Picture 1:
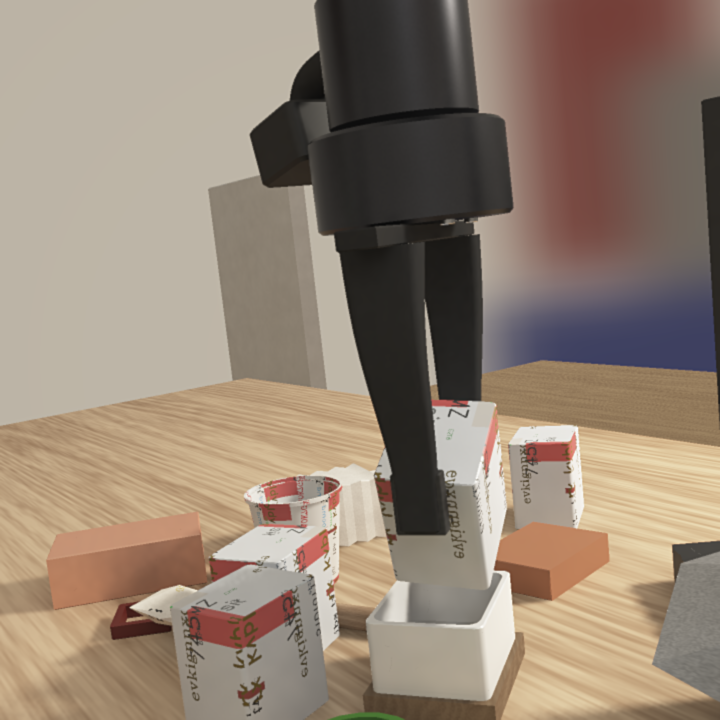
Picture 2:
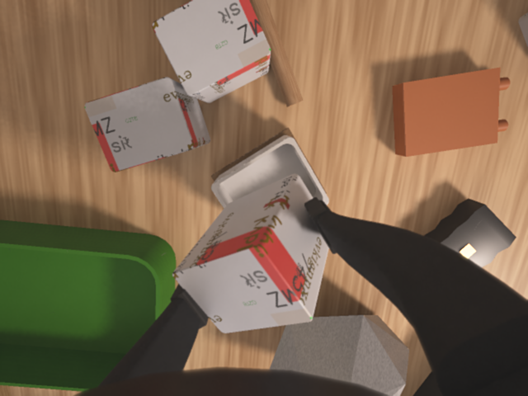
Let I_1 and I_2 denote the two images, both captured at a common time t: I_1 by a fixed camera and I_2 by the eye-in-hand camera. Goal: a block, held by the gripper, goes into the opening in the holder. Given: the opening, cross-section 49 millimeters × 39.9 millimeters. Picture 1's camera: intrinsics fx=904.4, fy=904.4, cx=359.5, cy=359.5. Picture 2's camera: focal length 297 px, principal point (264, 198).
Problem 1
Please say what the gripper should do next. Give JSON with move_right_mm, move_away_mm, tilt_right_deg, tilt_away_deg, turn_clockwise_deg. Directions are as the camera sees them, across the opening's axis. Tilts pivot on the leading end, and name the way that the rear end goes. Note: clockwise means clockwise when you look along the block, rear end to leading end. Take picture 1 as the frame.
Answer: {"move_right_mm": -6.5, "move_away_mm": 2.9, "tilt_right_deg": 3, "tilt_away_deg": 26, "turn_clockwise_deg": 0}
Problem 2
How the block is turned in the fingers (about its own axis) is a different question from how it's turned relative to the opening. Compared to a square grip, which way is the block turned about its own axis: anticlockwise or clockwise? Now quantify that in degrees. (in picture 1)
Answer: anticlockwise, 1°
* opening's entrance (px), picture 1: (440, 595)
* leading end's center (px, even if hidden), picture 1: (452, 541)
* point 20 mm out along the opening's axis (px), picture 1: (435, 545)
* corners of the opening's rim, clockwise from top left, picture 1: (409, 569), (504, 572), (477, 625), (370, 620)
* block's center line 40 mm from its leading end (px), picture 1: (440, 460)
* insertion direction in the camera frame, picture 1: [0.11, 0.99, 0.13]
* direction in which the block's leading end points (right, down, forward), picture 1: [0.17, 0.82, 0.55]
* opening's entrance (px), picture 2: (270, 194)
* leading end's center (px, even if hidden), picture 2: (277, 217)
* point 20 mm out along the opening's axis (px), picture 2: (271, 203)
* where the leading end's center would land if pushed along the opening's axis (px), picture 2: (275, 205)
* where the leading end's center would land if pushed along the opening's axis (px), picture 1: (458, 597)
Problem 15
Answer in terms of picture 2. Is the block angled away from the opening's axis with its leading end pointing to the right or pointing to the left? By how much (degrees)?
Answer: right, 19°
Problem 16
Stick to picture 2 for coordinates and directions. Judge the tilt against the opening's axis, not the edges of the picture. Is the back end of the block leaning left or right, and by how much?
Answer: Left, 19°
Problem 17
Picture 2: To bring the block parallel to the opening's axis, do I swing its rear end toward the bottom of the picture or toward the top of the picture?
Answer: up
